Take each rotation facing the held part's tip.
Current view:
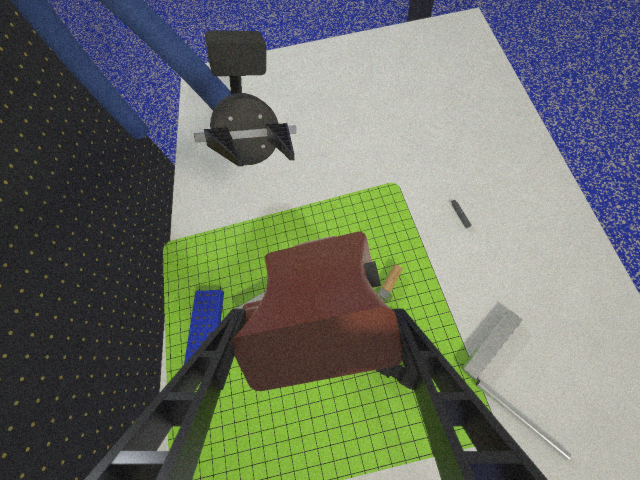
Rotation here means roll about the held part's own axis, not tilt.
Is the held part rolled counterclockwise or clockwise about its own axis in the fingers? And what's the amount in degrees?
15° clockwise
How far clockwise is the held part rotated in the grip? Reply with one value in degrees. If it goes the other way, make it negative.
15
